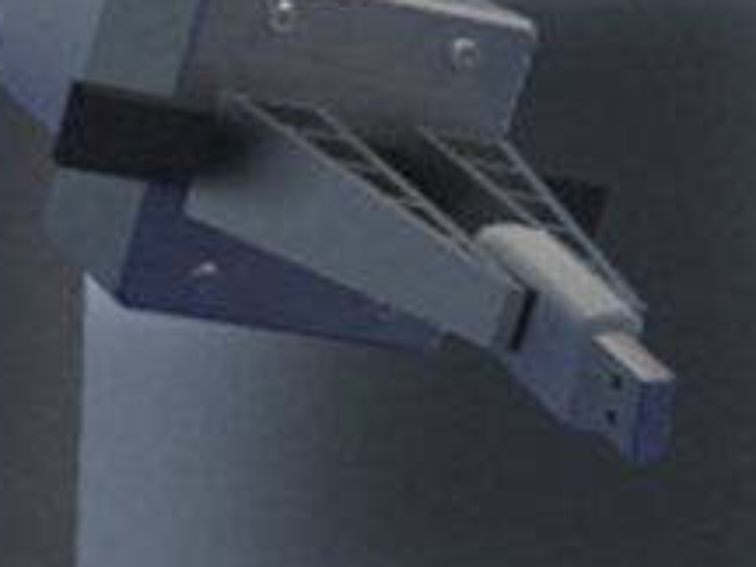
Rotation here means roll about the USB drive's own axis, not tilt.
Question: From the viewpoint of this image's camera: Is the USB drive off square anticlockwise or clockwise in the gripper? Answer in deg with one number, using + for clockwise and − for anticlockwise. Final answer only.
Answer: -16
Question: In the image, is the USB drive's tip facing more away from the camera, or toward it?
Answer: toward
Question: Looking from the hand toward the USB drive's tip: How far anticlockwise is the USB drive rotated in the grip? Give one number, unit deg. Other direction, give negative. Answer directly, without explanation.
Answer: -16
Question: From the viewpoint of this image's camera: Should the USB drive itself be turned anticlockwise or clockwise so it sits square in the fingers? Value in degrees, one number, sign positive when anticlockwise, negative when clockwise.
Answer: -16
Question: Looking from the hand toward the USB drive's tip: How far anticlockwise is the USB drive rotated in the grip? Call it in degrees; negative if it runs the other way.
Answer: -16
